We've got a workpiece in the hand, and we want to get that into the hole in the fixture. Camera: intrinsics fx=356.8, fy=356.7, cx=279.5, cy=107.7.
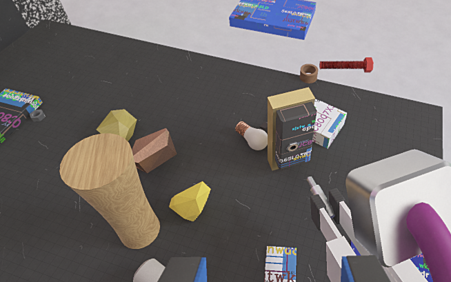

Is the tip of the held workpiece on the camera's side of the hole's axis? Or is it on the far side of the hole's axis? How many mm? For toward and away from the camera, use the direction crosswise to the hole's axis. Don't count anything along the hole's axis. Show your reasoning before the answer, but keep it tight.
Tip at (308, 177), hole at (293, 147)
Gap along the axis ≈ 36.1 mm
Pushed straight in, it lands at (293, 146)
Its miss has a component of 1.2 px towards the camera
Scale that way ≈ 0.58 px/mm
Offset = 1.2 / 0.58 = 2.1 mm
Answer: 2.1 mm to the camera's side

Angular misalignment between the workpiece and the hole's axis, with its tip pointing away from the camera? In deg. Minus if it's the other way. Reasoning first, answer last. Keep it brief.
Tip at (308, 177)
30 mm back along its center line: (325, 206)
If it were straight, that would be at (323, 207)
The difference has a component of 0.5 px away from the camera
At about 0.48 px/mm, that's 0.5 / 0.48 = 1.0 mm
Its rear end leans asin(1.0 / 30) = 2° that way, so its tip points towards the camera
Answer: -2

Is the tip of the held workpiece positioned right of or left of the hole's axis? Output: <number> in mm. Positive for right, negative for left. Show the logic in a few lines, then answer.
Tip at (308, 177), hole at (293, 147)
Gap along the axis ≈ 36.1 mm
Pushed straight in, it lands at (293, 146)
Its miss has a component of 1.1 px right
Scale that way ≈ 1.07 px/mm
Offset = 1.1 / 1.07 = 1.0 mm
Answer: 1.0

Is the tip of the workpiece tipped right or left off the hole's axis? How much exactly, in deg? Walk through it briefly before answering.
Tip at (308, 177)
30 mm back along its center line: (325, 206)
If it were straight, that would be at (323, 207)
The difference has a component of 3.0 px right
At about 1.22 px/mm, that's 3.0 / 1.22 = 2.5 mm
Its rear end leans asin(2.5 / 30) = 5° that way, so its tip points left
Answer: 5 deg left
